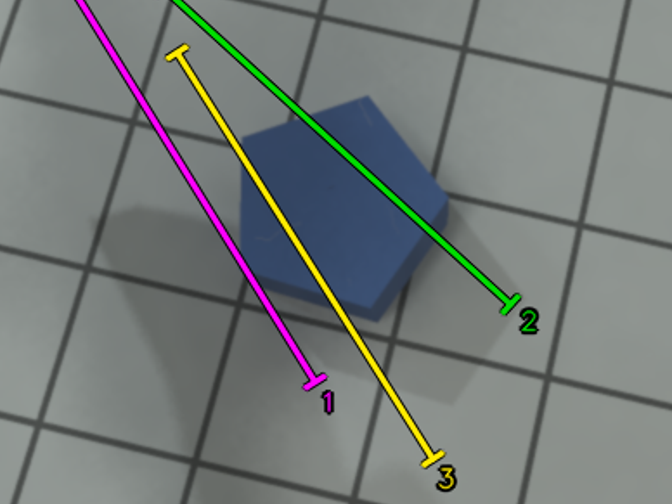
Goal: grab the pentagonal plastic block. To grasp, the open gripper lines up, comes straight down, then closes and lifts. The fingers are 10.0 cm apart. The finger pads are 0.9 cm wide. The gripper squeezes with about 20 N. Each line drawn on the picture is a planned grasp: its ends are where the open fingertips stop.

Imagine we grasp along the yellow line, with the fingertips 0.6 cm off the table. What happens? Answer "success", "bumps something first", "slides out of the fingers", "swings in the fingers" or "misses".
success
